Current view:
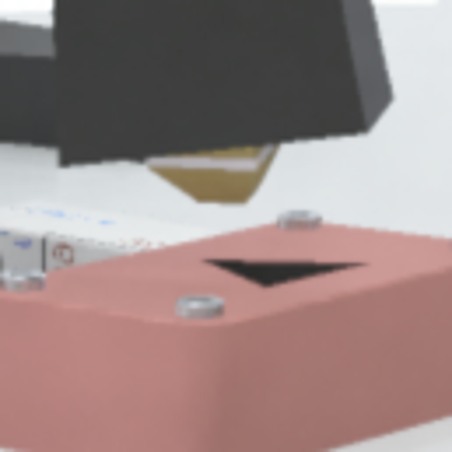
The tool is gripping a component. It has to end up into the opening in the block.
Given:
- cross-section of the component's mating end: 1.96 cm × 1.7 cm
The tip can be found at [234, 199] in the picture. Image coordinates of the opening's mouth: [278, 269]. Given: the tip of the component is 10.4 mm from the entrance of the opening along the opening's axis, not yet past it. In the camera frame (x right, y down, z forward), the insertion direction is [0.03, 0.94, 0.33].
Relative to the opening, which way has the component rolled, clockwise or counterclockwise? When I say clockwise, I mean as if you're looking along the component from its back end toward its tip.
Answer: counterclockwise
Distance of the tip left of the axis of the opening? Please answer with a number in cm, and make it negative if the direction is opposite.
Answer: 0.6
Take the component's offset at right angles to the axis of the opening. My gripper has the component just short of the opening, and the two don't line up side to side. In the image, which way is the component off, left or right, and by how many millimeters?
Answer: Left, 6 mm
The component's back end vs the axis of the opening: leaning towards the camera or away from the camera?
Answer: towards
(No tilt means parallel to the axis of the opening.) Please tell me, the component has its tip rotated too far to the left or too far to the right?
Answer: Too far to the right.
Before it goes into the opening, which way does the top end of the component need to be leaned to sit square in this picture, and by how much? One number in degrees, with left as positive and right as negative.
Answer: -9°
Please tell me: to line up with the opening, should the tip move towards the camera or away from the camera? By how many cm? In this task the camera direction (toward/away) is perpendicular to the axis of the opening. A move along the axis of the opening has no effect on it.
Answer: Hard to tell from this view: probably between 0.1 cm towards and 1.0 cm away. A closer look or another angle would help.
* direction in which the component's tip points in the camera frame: [0.19, 0.92, 0.35]
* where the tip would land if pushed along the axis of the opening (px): [231, 274]
